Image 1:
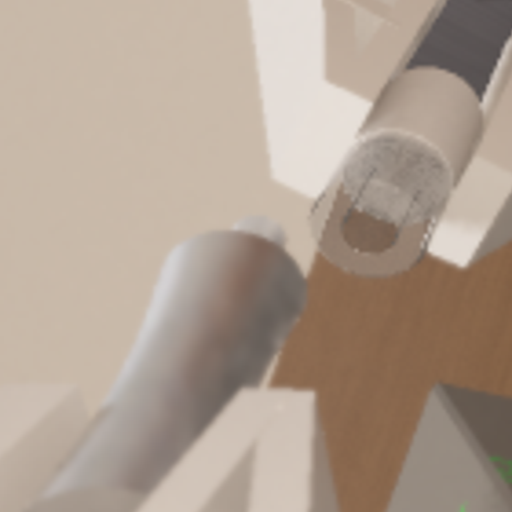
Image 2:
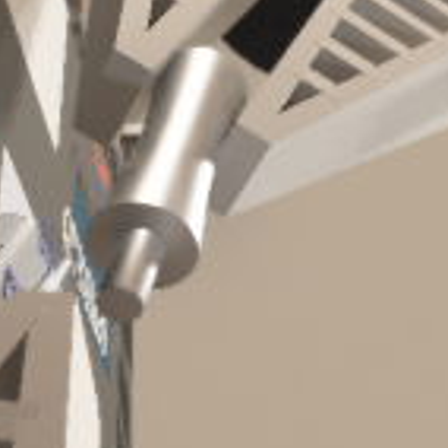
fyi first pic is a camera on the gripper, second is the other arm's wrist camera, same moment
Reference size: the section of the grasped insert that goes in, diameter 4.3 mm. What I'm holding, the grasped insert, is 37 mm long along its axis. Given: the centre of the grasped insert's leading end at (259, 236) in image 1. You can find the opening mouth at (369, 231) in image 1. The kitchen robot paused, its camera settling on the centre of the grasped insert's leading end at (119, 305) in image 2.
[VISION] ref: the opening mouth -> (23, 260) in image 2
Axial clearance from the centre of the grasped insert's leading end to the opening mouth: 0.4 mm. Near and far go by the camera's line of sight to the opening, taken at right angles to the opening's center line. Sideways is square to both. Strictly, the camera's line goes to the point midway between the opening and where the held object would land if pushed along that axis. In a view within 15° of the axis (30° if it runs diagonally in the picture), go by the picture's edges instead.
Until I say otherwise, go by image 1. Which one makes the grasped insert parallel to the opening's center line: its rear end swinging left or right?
Left

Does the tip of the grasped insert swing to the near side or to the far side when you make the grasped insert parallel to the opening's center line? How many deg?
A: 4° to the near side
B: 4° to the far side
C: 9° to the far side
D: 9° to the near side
A
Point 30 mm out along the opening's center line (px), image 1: (241, 472)
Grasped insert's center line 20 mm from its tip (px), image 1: (191, 380)
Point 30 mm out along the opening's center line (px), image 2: (141, 96)
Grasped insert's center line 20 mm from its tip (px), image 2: (169, 173)
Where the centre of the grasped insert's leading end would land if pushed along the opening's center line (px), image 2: (117, 308)
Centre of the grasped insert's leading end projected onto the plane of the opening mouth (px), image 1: (260, 234)
